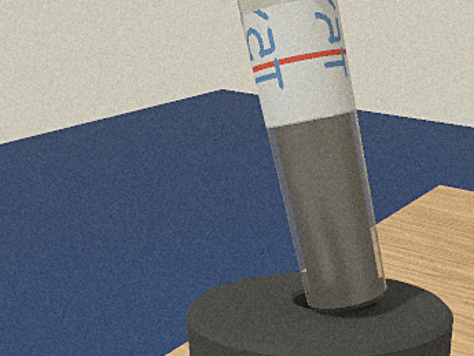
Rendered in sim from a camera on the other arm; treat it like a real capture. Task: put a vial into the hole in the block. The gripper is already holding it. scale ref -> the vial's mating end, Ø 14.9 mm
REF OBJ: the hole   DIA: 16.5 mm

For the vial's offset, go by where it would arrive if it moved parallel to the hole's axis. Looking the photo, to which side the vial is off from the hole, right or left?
Right
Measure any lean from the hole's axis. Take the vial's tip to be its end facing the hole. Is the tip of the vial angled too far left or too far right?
Too far right
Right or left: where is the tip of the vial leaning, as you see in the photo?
right
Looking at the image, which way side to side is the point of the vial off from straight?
Right
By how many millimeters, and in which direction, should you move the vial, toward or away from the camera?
5.8 mm away from the camera
